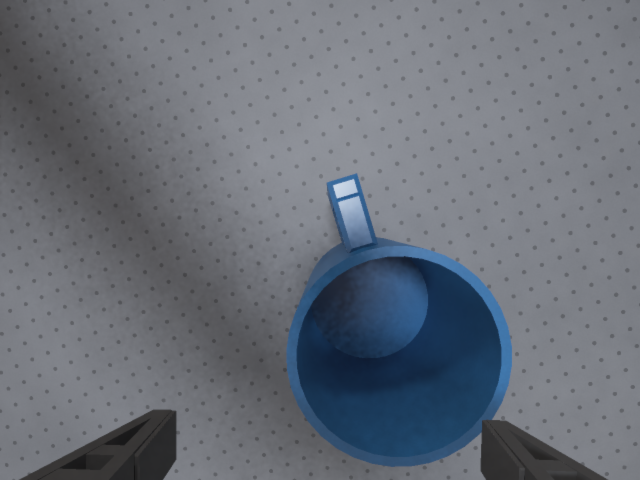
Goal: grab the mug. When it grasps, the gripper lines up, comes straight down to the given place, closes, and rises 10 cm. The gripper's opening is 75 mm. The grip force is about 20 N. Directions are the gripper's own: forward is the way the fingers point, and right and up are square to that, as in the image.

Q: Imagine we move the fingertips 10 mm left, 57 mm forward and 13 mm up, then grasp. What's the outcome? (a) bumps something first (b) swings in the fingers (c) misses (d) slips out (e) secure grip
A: e

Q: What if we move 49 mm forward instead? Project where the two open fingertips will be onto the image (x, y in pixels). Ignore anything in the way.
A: (232, 360) and (427, 365)

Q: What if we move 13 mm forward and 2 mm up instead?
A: (195, 402) and (461, 410)

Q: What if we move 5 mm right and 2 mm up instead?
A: (194, 426) and (500, 436)

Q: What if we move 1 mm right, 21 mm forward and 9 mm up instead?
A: (208, 367) and (454, 374)

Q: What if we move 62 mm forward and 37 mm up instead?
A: (240, 261) and (420, 265)

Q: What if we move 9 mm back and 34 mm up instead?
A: (157, 311) and (505, 319)
